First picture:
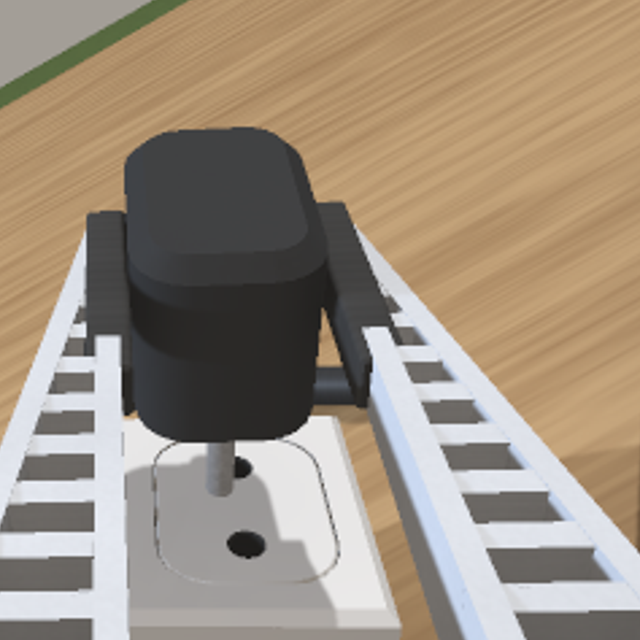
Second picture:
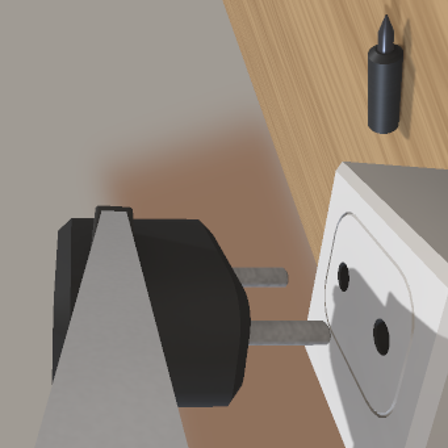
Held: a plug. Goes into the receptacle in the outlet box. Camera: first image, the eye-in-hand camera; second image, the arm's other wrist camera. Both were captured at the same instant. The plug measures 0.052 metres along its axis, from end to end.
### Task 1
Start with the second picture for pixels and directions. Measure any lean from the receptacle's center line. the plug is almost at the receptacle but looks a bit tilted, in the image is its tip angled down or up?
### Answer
its tip is angled up.

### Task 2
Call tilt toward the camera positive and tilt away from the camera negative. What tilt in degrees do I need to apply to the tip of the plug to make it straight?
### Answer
+7.8°

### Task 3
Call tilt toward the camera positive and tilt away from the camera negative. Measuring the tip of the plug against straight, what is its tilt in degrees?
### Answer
-7.8°

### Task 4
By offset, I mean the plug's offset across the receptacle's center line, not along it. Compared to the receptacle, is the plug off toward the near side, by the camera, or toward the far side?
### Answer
Toward the far side, 6.2 mm.

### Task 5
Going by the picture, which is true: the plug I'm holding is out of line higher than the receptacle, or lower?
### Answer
lower

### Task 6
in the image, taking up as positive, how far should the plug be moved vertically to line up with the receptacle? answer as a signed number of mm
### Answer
+0.8 mm

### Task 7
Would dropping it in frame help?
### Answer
No
